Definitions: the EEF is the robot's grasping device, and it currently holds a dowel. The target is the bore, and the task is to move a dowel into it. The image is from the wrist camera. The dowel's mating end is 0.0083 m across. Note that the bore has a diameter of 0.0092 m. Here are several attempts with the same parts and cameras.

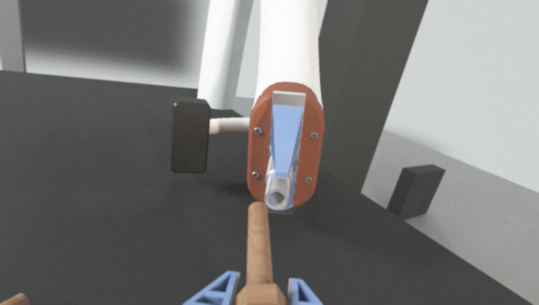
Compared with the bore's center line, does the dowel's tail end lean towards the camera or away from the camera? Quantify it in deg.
1° away
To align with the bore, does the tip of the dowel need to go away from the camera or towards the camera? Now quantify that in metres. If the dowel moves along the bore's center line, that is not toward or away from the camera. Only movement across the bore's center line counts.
0.0077 m away
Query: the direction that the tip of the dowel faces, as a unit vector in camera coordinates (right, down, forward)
[-0.05, -0.40, 0.92]

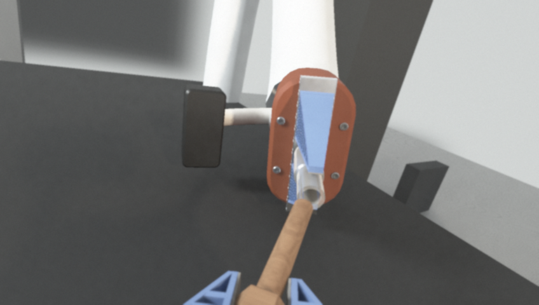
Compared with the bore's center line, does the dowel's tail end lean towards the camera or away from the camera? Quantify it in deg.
5° away
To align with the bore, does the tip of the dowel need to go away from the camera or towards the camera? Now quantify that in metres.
0.0017 m away
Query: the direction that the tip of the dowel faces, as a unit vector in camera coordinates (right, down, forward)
[0.35, -0.47, 0.81]
